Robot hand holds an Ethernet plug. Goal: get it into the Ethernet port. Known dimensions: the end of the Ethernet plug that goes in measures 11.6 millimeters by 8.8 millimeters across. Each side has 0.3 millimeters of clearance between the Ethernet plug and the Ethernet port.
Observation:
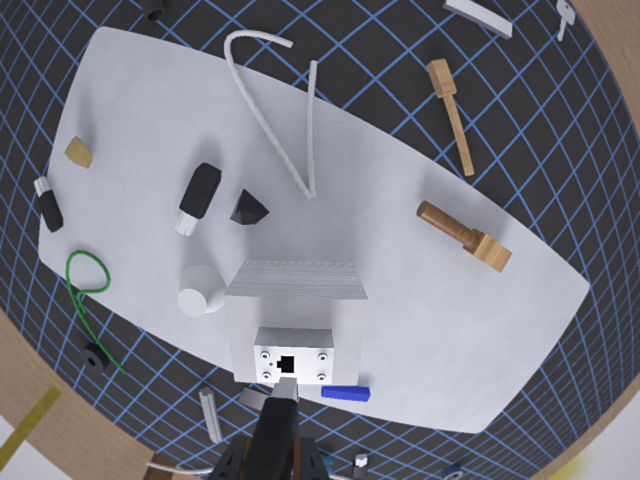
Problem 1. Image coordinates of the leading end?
(289, 387)
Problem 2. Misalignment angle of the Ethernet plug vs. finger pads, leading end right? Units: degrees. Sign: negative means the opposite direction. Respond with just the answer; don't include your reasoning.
6
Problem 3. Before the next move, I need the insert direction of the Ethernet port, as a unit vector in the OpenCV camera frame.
[-0.03, -0.27, 0.96]
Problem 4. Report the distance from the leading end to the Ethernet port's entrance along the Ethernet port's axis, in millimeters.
34 mm
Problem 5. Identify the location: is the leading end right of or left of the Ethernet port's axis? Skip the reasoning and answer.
Right
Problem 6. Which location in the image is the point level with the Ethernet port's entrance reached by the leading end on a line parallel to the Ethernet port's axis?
(293, 338)
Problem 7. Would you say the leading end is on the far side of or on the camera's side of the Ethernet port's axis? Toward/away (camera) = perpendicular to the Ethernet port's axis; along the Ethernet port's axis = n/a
Camera's side
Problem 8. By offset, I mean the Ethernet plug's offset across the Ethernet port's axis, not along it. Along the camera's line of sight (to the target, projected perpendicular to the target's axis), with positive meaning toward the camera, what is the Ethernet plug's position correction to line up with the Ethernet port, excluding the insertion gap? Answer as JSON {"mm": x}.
{"mm": -17}
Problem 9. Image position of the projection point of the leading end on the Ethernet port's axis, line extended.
(282, 414)
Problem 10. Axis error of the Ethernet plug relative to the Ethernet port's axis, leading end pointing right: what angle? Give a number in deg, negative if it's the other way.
6
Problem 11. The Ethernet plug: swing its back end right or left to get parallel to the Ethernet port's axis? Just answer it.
Right
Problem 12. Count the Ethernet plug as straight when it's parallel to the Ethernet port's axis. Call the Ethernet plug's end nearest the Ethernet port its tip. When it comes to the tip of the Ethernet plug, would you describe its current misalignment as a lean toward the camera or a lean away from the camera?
Away
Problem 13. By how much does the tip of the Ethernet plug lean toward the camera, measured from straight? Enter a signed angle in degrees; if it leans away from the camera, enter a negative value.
-3°
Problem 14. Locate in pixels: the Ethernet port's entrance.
(287, 364)
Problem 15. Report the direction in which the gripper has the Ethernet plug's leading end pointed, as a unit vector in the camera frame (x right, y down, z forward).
[0.07, -0.21, 0.98]
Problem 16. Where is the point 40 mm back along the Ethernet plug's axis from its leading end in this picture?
(268, 471)
